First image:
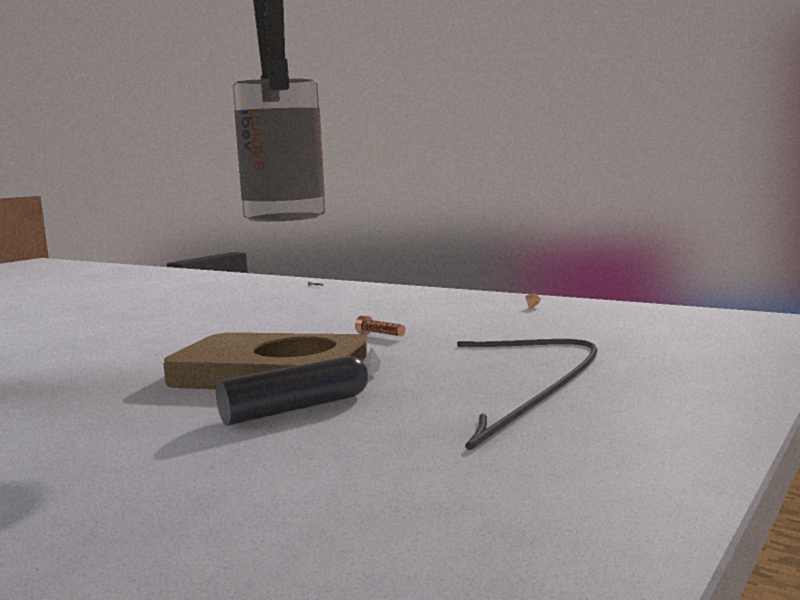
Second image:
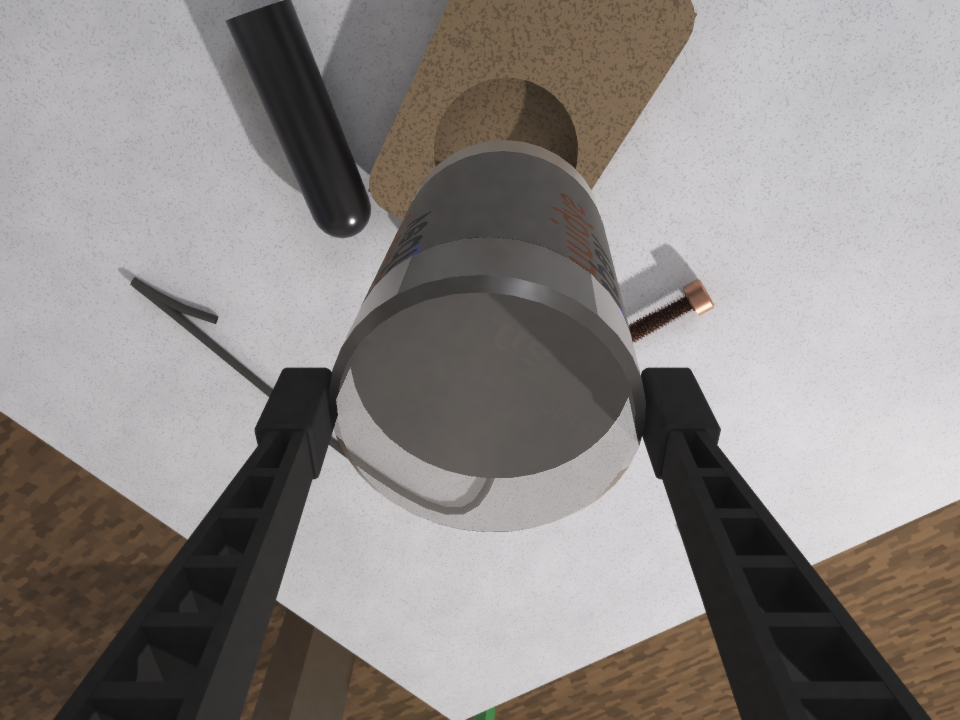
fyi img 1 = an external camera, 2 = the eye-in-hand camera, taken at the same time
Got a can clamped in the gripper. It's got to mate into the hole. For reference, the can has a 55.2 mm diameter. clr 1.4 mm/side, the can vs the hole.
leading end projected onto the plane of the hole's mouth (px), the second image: (503, 154)
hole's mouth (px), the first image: (294, 346)
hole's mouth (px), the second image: (505, 155)
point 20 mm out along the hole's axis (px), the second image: (505, 169)
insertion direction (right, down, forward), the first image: [0.05, 0.98, 0.18]

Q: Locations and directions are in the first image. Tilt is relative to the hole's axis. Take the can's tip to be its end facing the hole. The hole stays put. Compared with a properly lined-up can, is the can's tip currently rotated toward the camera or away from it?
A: The tip is rotated 2.5° away from the camera.
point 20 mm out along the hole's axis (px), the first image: (292, 318)
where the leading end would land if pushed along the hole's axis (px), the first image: (294, 346)
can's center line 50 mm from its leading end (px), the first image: (279, 141)
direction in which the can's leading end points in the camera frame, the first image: [0.03, 0.98, 0.22]

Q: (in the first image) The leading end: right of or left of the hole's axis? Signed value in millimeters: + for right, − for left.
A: -0.2
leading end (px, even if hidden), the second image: (504, 237)
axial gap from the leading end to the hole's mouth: 90.2 mm

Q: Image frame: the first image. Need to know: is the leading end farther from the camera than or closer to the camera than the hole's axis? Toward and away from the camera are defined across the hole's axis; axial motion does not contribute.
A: closer
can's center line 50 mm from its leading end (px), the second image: (495, 321)
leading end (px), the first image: (284, 216)
